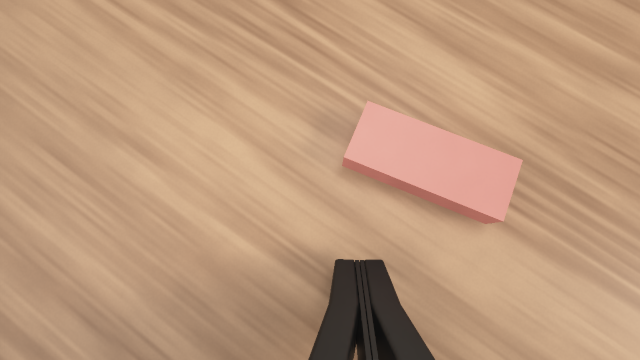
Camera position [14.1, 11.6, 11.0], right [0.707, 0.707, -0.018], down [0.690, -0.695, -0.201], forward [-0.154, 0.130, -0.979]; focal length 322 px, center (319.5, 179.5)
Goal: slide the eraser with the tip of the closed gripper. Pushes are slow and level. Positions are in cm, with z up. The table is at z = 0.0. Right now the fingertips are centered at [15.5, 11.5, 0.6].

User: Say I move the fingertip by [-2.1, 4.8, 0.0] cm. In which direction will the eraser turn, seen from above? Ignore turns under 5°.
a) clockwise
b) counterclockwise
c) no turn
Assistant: a

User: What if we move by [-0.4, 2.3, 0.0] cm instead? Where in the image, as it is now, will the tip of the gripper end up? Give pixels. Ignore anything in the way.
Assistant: [399, 219]
